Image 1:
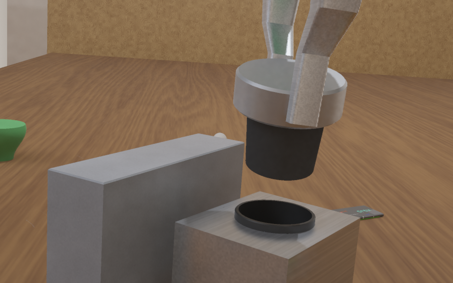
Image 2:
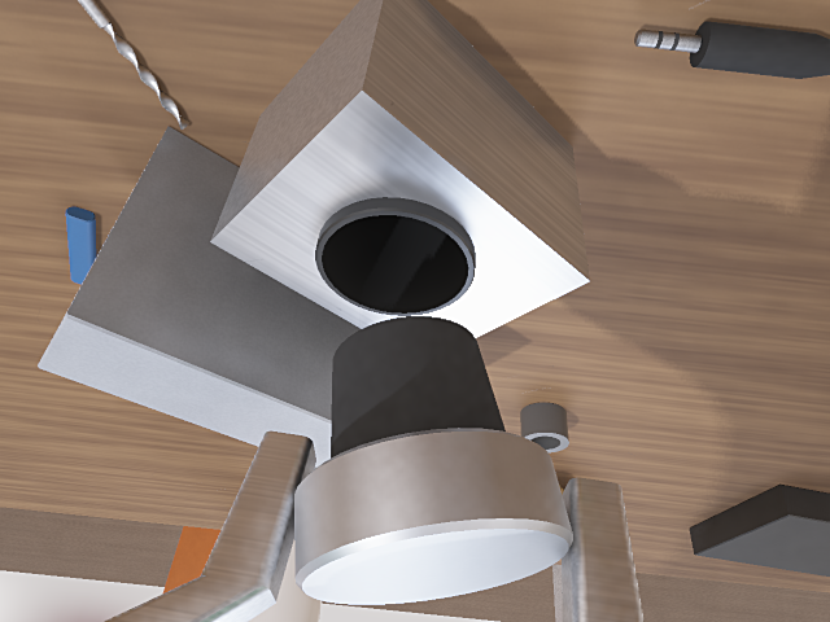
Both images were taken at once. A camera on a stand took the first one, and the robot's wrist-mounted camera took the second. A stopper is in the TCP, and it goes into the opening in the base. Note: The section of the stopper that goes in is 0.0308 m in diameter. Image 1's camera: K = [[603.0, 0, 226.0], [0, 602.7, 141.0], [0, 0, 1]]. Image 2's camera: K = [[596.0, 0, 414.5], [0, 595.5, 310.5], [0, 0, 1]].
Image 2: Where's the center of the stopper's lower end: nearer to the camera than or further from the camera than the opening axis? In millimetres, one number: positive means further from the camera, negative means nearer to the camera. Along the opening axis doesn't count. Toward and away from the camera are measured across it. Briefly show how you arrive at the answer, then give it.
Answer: Image 2: leading end at (406, 359), opening at (394, 268)
Image 1: leading end at (279, 164), opening at (275, 211)
Let g be the gap along the axis, d the offset away from image 2's camera, and s the offset to the right in image 2
s ≈ 4.4 mm
In image 2 it looks 17.0 mm out along the axis: 0.76 g + 0.65 d - 0.01 s = 17.0
In image 1 it looks 0.0 mm across the axis (right is positive): -0.99 d + 0.15 s = 0.0
Solving: g = 21.9 mm, d = 0.7 mm
Answer: 0.7
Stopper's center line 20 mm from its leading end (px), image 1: (285, 119)
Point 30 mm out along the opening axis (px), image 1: (281, 143)
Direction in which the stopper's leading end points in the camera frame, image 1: [-0.08, 0.91, 0.41]
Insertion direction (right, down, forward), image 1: [-0.07, 0.98, 0.21]
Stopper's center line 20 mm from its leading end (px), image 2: (420, 456)
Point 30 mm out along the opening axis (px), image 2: (378, 391)
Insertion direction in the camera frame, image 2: [0.08, -0.79, 0.60]
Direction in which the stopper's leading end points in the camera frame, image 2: [-0.13, -0.80, 0.59]
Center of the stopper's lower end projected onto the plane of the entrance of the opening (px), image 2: (415, 273)
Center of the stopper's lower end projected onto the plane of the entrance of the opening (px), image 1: (274, 215)

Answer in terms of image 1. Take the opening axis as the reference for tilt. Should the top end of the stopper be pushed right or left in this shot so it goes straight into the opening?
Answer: Left.

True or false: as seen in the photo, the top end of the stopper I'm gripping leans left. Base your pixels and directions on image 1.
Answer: False
